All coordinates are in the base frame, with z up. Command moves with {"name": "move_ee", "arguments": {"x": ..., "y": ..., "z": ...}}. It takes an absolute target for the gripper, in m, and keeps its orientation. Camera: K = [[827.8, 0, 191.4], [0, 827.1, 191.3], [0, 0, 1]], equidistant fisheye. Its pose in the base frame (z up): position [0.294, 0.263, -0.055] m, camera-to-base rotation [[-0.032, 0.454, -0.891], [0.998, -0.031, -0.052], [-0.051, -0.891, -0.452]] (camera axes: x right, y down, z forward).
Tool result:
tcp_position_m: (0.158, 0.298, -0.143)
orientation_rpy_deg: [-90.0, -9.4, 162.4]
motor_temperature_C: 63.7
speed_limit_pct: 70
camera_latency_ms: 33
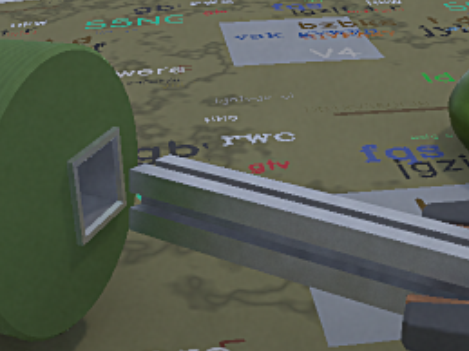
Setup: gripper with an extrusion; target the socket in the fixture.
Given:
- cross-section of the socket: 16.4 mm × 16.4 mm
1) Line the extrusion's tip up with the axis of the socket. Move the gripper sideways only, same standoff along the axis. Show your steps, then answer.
Now at (0.158, 0.298, -0.143)
Move by (0.004, -0.002, 0.002)
x: 0.158 + 0.004 = 0.162
y: 0.298 - 0.002 = 0.296
z: -0.143 + 0.002 = -0.141
Answer: {"name": "move_ee", "arguments": {"x": 0.162, "y": 0.296, "z": -0.141}}

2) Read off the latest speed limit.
70%
